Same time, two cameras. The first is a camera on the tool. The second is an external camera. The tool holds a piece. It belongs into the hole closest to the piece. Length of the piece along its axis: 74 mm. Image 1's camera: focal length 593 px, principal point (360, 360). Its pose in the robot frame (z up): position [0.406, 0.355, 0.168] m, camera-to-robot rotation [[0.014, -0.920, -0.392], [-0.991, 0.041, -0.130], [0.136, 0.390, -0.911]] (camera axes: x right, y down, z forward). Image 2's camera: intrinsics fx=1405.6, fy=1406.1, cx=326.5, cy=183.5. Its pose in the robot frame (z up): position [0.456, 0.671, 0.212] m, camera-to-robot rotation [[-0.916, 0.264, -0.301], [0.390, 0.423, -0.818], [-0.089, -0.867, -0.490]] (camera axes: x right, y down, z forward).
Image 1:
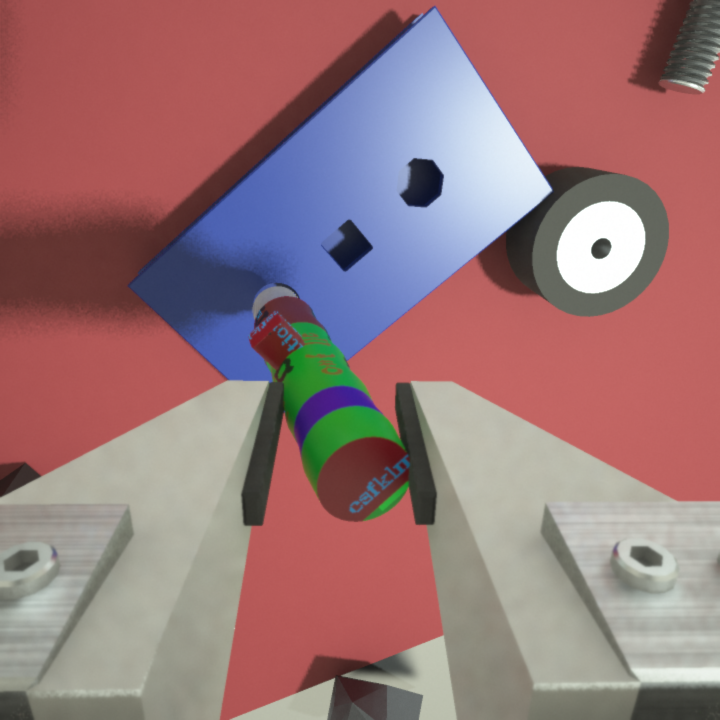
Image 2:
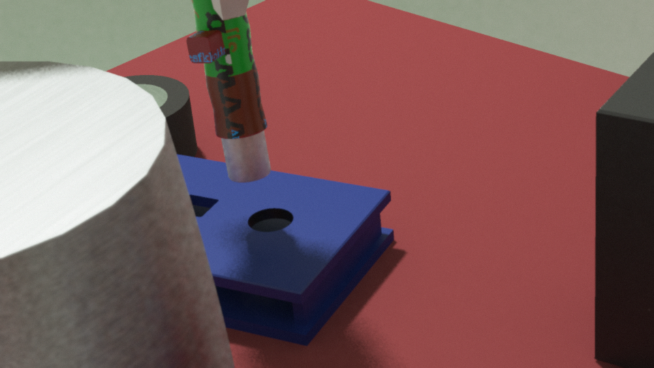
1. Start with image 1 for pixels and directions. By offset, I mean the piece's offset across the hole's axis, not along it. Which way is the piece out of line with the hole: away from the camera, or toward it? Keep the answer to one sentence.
It is out of line toward the camera.

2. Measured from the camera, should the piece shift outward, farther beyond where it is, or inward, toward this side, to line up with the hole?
Outward

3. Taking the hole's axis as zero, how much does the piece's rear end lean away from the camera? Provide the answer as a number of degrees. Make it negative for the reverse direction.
-1

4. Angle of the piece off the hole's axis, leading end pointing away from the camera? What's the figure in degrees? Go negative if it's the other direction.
1

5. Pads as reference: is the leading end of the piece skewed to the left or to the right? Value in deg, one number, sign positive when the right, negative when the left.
-15

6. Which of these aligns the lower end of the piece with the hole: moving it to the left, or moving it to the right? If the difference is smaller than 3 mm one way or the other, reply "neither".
neither

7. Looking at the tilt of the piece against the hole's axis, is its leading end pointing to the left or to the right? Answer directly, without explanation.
left

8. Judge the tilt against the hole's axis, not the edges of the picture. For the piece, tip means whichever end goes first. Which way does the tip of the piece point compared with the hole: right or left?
Left
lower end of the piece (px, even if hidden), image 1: (276, 309)
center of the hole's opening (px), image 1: (277, 305)
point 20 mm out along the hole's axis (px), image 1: (278, 331)
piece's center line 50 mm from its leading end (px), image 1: (323, 399)
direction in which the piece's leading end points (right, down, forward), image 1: [-0.28, -0.37, 0.88]
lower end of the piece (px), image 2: (250, 174)
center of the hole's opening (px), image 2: (270, 219)
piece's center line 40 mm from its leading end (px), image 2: (223, 30)
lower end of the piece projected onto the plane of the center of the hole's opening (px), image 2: (256, 224)
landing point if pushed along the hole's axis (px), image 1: (276, 290)

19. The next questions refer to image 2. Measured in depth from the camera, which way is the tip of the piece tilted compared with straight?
Toward the camera

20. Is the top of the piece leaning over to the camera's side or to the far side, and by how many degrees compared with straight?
To the far side, 8 degrees.
